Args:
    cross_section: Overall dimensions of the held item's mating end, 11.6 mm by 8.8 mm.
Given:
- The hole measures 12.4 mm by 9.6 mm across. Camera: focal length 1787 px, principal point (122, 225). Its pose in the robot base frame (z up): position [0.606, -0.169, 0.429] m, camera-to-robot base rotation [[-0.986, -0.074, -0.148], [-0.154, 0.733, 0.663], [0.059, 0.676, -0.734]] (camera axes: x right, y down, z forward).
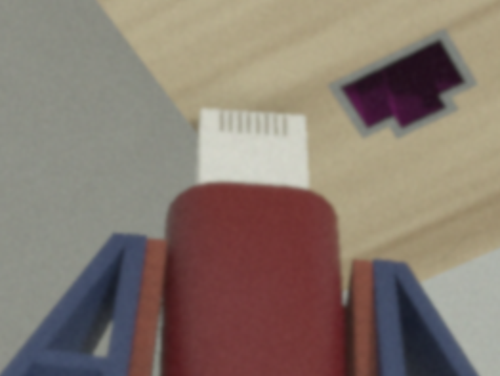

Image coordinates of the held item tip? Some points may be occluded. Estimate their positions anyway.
(250, 133)
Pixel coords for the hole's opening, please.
(402, 84)
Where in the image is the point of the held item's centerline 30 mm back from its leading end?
(252, 326)
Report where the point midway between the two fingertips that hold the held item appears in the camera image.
(256, 275)
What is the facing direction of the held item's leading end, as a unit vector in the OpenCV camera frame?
[0.04, -0.68, 0.73]
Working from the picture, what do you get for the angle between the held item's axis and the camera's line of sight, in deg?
40°
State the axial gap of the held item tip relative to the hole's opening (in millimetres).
1.8 mm
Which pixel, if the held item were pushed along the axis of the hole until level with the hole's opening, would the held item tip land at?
(248, 123)
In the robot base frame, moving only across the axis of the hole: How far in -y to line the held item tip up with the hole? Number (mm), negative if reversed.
+7.4
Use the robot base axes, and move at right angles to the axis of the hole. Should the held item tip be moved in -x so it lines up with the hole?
Yes
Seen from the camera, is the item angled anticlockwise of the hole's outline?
No
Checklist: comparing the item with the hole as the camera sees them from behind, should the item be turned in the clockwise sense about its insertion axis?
No
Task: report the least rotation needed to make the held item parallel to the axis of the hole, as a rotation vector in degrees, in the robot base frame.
[1, -6, 0]
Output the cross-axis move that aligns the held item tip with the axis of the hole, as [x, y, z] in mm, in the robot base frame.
[-16.3, -7.4, 0.0]
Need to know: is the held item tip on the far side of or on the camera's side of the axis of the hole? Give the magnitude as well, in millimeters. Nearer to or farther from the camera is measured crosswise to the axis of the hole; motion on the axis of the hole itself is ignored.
Far side, 0.4 mm
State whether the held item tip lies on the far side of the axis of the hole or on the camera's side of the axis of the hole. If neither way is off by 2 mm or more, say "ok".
ok
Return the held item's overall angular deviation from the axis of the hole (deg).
6°
